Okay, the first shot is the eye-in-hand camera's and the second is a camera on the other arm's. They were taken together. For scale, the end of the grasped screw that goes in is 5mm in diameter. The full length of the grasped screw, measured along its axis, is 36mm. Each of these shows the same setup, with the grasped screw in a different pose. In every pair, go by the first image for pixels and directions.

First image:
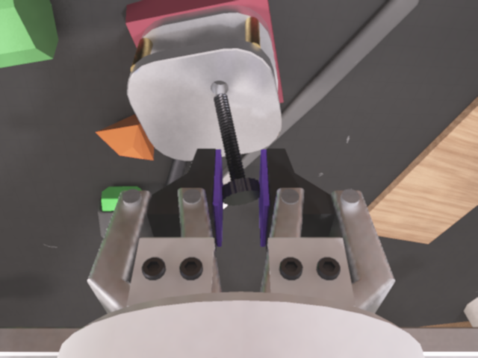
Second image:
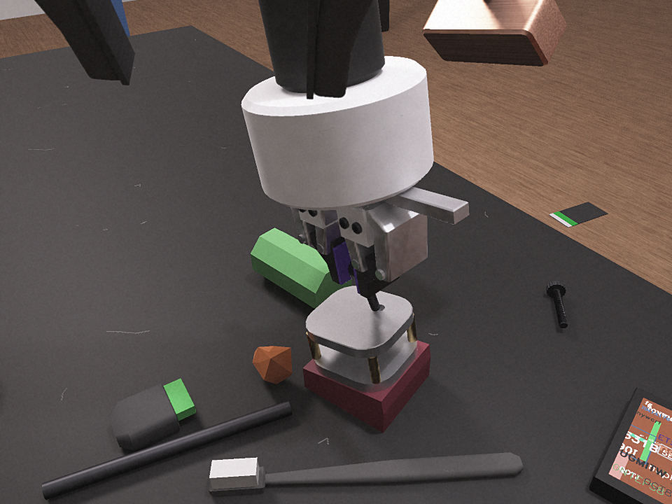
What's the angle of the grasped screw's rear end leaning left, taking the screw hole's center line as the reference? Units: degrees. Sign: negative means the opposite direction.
-12.9
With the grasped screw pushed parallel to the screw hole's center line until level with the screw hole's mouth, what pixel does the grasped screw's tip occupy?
(220, 94)

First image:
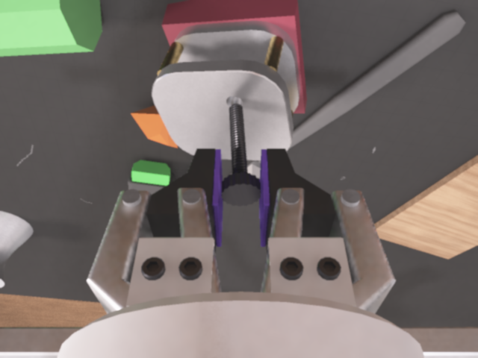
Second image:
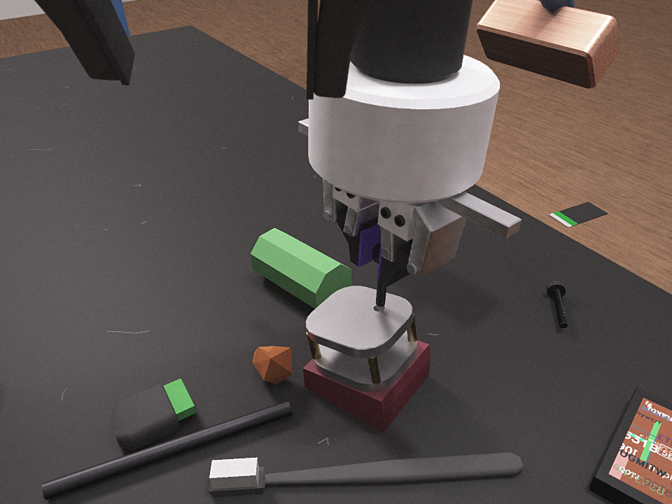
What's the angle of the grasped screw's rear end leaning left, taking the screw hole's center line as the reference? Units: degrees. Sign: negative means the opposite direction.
-14.0
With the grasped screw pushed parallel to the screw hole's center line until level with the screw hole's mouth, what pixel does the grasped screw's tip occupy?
(237, 102)

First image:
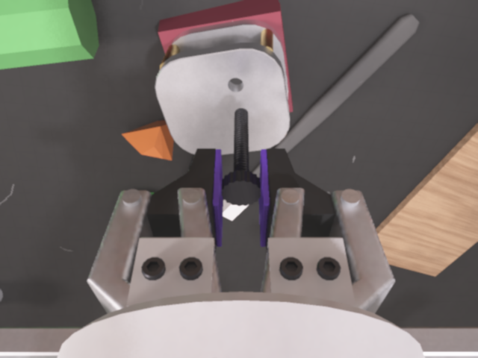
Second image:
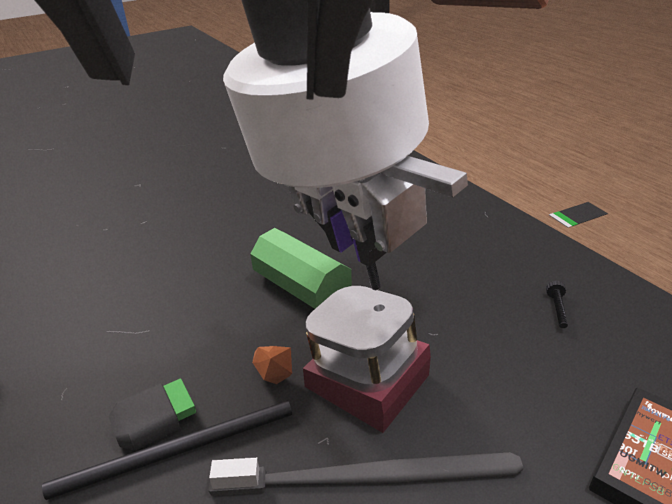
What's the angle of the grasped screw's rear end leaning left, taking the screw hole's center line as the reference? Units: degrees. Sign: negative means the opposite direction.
-4.2
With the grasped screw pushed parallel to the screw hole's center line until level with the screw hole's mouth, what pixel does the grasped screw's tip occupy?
(243, 90)
